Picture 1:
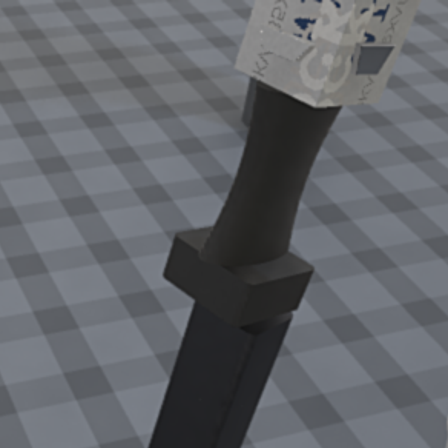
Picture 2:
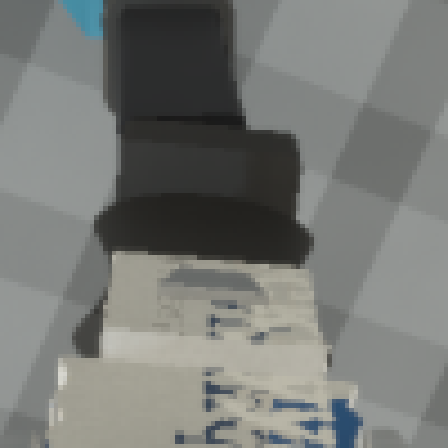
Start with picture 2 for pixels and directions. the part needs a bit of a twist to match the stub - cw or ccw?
ccw

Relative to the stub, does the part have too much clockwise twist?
Yes.

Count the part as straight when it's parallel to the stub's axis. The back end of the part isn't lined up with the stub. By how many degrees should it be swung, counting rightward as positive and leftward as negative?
+3°

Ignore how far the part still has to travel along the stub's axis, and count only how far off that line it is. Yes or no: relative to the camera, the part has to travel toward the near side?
Yes

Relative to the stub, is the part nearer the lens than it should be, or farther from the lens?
Farther

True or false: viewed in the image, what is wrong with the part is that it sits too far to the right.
True

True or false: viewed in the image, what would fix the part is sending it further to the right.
False

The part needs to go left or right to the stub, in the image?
Left
